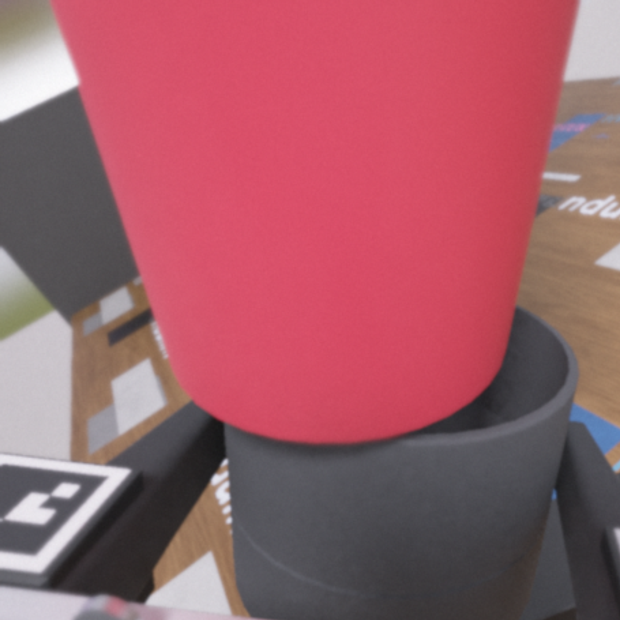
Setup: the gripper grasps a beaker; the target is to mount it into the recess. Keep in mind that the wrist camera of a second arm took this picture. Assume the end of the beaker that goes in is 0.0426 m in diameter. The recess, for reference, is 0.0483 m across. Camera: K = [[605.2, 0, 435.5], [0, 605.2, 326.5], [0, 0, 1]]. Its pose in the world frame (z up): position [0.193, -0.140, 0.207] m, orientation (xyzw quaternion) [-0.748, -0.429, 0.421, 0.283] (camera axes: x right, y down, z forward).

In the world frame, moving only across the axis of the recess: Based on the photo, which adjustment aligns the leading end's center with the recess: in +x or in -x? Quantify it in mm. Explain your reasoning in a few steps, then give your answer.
Move right ≈ 8.4 mm, along [0.21, 0.85, -0.48]
Move away from the camera ≈ 7.3 mm, along [-0.98, 0.20, -0.08]
x: 8.4 × 0.21 + 7.3 × -0.98 = -5.4 mm
So: -x, 5.4 mm

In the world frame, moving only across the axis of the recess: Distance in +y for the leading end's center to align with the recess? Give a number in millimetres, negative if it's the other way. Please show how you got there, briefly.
Move right ≈ 8.4 mm, along [0.21, 0.85, -0.48]
Move away from the camera ≈ 7.3 mm, along [-0.98, 0.20, -0.08]
y: 8.4 × 0.85 + 7.3 × 0.2 = 8.6 mm
So: +8.6

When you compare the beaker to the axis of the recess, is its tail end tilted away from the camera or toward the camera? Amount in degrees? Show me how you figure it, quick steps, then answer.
If it were straight, the beaker would be seen about 65° from end-on
It's seen about 56° from end-on
Its tail end leans 65 - 56 = 9° toward the camera, so its leading end points away from the camera
So: toward, 9 degrees

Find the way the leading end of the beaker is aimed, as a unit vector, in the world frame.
[-0.17, -0.40, -0.90]

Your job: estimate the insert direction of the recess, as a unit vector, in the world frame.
[-0.03, -0.48, -0.88]

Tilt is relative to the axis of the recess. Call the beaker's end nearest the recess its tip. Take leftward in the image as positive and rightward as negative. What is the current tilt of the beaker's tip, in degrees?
-3°

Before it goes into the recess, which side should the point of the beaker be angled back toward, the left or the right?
It should be angled back toward the left.

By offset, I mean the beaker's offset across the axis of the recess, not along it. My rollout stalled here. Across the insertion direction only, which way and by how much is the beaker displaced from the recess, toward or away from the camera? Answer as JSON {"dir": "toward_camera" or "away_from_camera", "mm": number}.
{"dir": "toward_camera", "mm": 7.3}

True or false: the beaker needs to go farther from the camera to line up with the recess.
True
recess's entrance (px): x=403, y=338
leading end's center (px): x=343, y=326
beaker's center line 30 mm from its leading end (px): x=333, y=86
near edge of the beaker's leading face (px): x=330, y=442
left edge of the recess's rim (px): x=235, y=329
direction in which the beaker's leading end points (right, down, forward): [-0.05, 0.83, 0.56]
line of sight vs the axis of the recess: 64 degrees
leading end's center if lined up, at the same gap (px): x=406, y=307
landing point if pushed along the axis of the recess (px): x=342, y=359
